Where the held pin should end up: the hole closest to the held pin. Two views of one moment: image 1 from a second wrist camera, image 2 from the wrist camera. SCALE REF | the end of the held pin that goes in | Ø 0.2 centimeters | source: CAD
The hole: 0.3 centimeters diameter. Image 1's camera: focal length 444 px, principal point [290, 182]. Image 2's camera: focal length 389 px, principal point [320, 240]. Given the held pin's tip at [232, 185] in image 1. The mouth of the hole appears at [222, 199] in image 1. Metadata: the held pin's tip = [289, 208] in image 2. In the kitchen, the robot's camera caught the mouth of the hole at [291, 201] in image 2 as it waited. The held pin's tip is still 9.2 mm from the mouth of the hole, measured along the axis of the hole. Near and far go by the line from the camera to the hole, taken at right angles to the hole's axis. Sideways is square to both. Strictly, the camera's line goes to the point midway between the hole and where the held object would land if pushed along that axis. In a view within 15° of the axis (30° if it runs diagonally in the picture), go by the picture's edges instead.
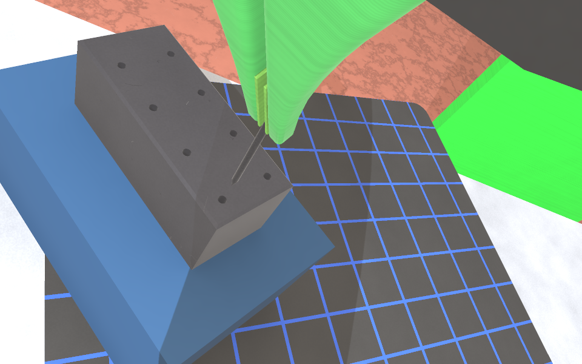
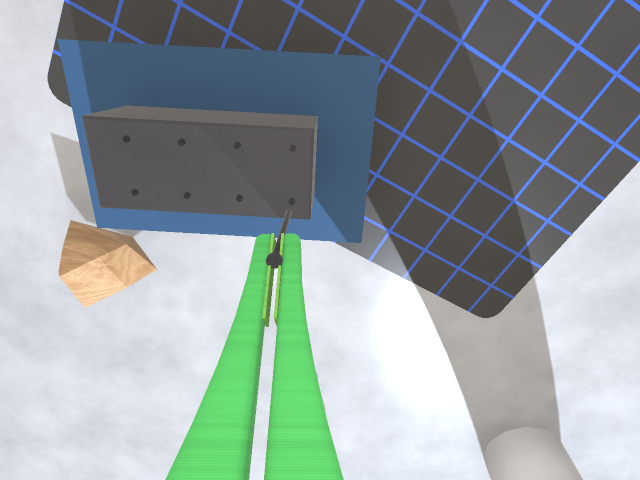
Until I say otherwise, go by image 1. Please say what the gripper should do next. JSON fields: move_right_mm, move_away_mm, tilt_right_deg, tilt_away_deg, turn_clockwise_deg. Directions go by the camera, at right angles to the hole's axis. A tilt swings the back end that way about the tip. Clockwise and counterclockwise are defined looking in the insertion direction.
{"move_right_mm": -0.4, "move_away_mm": -0.3, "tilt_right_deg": 0, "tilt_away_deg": 0, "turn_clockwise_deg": 0}
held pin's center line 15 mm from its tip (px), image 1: [247, 157]
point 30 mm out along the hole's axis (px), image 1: [253, 145]
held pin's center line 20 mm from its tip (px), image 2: [283, 230]
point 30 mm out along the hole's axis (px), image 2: [282, 232]
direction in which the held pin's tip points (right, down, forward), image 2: [0.03, -0.42, 0.91]
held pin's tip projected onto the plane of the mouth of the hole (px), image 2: [292, 200]
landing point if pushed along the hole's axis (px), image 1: [223, 199]
